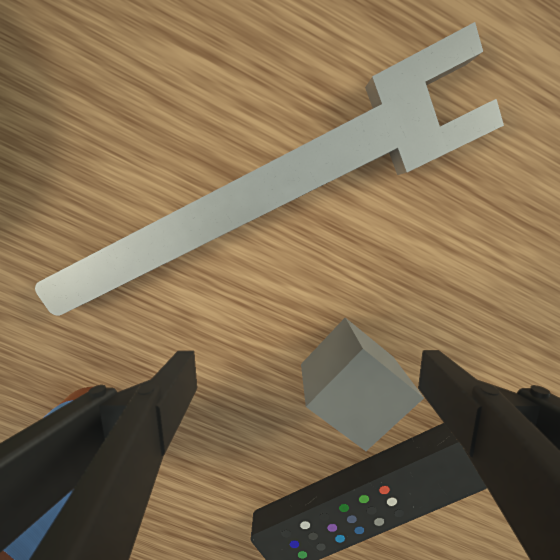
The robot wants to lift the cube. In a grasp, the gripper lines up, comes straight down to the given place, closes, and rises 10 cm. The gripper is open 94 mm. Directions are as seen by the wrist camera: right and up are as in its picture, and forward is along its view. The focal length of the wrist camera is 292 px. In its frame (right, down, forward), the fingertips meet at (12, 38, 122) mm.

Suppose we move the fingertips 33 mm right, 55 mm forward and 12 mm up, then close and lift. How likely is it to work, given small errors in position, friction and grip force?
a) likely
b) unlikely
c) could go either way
b

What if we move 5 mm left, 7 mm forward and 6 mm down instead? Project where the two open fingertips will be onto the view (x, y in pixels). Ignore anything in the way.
(188, 377) and (400, 377)

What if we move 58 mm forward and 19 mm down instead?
(223, 371) and (375, 371)

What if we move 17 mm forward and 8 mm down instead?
(206, 375) and (402, 375)

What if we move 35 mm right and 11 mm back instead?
(279, 379) and (527, 379)
